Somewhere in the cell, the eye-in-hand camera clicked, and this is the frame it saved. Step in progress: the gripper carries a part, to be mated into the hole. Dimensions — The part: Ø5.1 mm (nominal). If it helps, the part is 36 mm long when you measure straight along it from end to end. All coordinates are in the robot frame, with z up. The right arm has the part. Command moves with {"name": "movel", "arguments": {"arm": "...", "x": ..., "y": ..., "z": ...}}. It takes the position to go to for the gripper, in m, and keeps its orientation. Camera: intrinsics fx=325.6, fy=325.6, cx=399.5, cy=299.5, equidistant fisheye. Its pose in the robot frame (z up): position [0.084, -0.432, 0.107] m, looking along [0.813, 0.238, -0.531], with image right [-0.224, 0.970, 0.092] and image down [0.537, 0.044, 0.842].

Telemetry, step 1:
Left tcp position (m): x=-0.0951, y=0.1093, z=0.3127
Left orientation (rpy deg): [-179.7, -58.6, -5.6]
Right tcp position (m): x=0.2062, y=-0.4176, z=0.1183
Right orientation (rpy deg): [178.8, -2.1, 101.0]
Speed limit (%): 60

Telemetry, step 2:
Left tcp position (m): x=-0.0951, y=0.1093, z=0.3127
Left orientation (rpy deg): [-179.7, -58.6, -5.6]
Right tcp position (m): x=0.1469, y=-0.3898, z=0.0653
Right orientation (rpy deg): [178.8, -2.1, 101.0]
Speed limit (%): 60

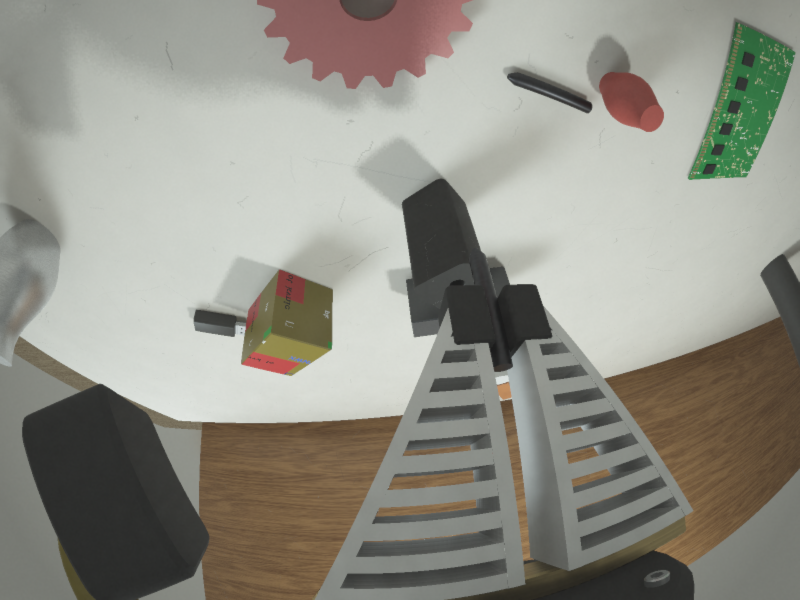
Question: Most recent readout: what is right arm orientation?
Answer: [178.8, -2.1, 101.0]

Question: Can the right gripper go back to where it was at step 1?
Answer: {"name": "movel", "arguments": {"arm": "right", "x": 0.2062, "y": -0.4176, "z": 0.1183}}
